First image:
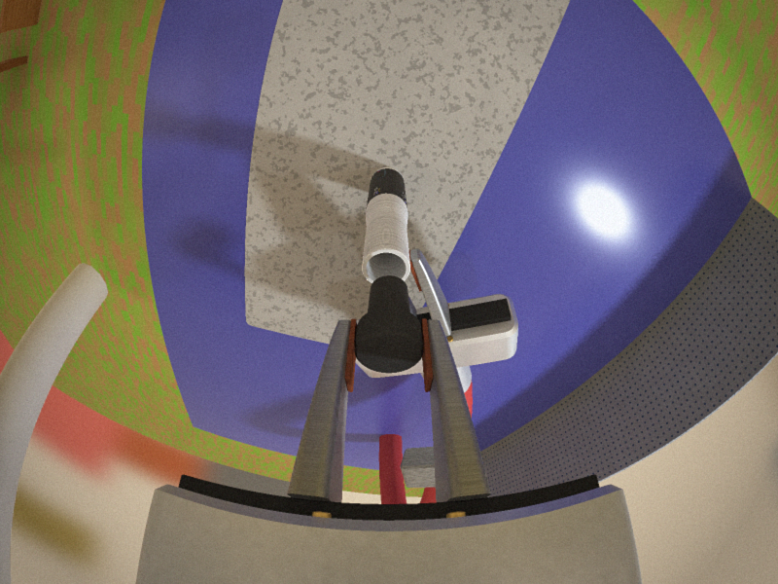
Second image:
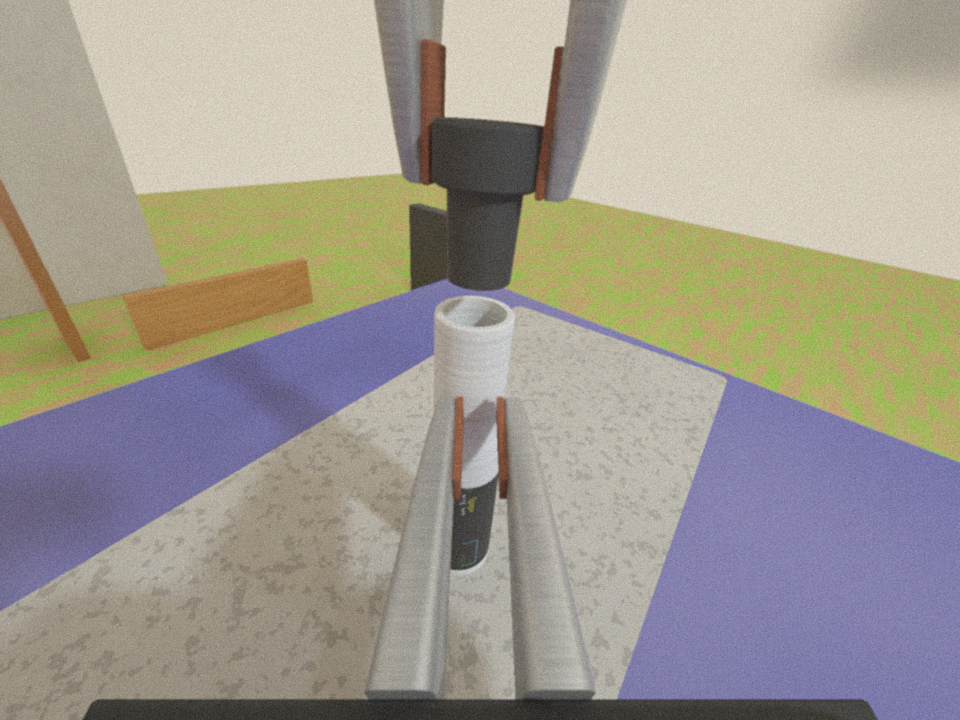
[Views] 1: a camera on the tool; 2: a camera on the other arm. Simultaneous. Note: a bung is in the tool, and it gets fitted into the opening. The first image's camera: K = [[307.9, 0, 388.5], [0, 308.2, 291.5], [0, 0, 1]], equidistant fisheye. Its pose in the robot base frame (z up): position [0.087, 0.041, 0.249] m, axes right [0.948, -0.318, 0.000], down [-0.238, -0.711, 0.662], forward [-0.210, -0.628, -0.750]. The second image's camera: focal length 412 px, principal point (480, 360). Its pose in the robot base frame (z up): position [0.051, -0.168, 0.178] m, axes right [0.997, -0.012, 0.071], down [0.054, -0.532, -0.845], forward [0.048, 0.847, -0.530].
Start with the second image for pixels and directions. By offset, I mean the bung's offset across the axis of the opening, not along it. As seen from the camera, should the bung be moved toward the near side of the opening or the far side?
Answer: far
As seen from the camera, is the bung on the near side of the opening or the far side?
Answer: near
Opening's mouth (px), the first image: (386, 269)
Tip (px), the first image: (388, 290)
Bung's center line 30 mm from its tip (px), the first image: (388, 336)
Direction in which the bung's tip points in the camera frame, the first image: [0.00, -0.66, 0.75]
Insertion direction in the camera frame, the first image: [0.00, -0.66, 0.75]
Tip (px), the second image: (478, 278)
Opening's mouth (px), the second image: (475, 311)
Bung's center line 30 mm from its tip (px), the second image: (487, 166)
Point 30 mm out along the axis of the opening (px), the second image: (482, 213)
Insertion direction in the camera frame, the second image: [-0.07, 0.85, 0.53]
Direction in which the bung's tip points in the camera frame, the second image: [-0.07, 0.85, 0.53]
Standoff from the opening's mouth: 12.5 mm
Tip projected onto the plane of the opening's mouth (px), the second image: (476, 317)
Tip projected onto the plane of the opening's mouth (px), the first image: (388, 274)
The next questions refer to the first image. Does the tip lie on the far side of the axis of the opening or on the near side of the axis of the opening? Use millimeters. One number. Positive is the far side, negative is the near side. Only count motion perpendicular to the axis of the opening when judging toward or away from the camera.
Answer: 3.5
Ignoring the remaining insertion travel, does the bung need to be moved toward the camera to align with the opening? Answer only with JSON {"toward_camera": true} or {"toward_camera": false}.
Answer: {"toward_camera": true}
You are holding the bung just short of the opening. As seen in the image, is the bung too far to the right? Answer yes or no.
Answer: Yes
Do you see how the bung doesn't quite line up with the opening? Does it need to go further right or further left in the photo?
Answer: It needs to go further left.
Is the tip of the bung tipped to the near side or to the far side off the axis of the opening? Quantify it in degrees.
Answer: 0 degrees
